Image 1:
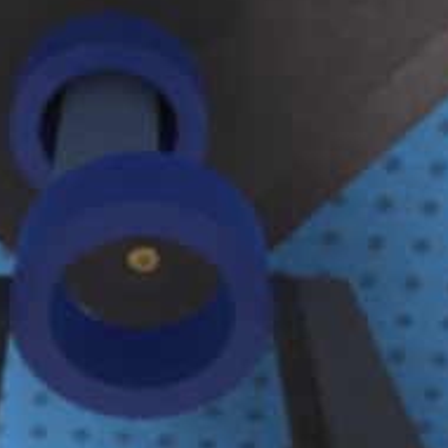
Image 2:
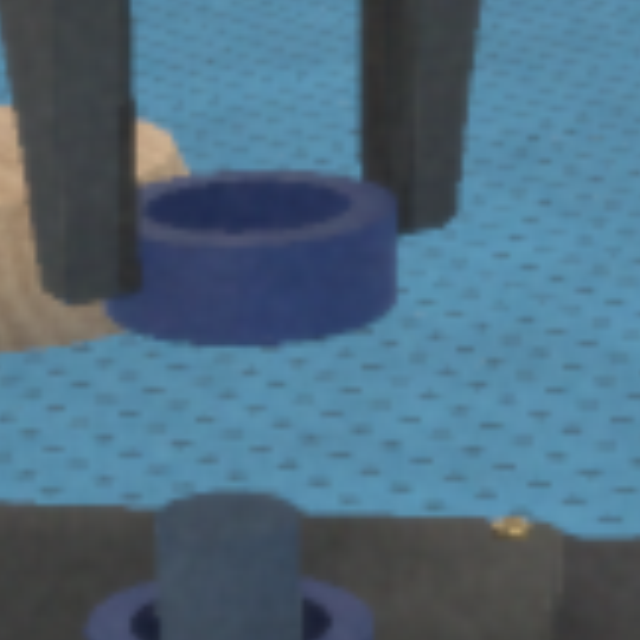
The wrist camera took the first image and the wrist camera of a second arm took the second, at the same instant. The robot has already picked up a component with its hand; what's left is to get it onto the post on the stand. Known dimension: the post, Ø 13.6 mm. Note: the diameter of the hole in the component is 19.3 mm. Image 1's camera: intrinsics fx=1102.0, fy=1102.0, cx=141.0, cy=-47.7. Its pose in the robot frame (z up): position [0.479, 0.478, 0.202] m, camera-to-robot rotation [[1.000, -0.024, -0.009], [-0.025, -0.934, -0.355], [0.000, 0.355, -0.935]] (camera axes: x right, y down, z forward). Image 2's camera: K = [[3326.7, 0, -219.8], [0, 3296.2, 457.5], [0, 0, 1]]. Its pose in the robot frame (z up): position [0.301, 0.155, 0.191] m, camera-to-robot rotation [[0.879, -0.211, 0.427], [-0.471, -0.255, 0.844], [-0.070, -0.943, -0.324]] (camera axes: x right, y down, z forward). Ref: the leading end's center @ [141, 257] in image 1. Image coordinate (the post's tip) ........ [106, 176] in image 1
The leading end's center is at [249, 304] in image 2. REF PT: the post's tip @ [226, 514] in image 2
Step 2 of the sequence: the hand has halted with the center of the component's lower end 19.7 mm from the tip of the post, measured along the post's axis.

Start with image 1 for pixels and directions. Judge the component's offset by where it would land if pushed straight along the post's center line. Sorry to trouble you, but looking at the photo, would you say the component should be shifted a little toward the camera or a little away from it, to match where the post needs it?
away

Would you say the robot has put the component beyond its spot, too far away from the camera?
No

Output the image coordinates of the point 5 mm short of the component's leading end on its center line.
[141, 285]

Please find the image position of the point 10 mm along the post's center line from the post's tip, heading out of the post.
[103, 221]

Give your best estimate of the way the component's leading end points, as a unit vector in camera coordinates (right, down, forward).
[0.00, -0.36, 0.93]

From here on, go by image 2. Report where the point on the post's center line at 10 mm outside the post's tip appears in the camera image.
[224, 416]

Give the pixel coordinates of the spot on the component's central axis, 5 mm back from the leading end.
[247, 254]

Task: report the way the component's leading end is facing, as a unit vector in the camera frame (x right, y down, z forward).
[0.07, 0.94, 0.32]

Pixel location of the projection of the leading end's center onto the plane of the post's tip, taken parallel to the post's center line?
[254, 499]

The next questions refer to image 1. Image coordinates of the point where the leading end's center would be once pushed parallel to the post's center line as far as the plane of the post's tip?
[141, 162]
